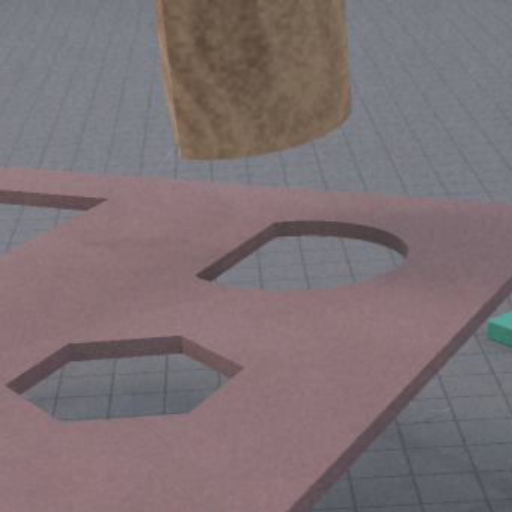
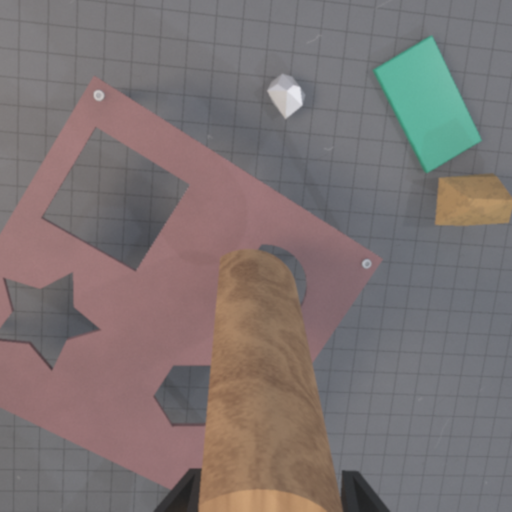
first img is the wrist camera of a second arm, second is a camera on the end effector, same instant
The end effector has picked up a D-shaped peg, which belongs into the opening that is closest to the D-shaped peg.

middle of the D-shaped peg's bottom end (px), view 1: [237, 116]
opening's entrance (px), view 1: [294, 253]
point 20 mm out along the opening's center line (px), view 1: [290, 139]
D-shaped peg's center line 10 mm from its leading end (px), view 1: [231, 59]
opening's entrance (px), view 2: [263, 287]
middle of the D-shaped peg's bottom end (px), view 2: [248, 294]
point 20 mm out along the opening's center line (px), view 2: [267, 302]
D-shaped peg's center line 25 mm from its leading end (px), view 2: [249, 323]
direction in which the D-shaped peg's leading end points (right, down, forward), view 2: [-0.07, -0.33, 0.94]
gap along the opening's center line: 23.6 mm
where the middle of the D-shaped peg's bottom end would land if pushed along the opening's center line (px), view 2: [244, 277]
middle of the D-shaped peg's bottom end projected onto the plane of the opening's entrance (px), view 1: [244, 249]
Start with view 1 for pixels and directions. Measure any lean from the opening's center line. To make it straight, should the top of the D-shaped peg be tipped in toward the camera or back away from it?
It should be tipped 7 degrees back away from the camera.
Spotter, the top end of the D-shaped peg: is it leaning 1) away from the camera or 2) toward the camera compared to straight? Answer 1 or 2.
2
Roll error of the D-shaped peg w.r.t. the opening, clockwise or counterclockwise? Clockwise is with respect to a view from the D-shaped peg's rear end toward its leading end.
counterclockwise
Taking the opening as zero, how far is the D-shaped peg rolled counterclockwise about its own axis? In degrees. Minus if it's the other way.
32
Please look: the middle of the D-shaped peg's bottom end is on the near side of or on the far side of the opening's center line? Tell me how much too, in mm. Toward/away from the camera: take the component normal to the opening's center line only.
3.7 mm to the far side
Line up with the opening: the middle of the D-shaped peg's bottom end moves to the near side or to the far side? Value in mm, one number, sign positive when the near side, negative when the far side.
3.7
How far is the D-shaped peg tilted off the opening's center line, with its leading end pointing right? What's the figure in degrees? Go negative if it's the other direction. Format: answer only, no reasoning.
3
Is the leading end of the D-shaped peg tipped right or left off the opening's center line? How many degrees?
3° right
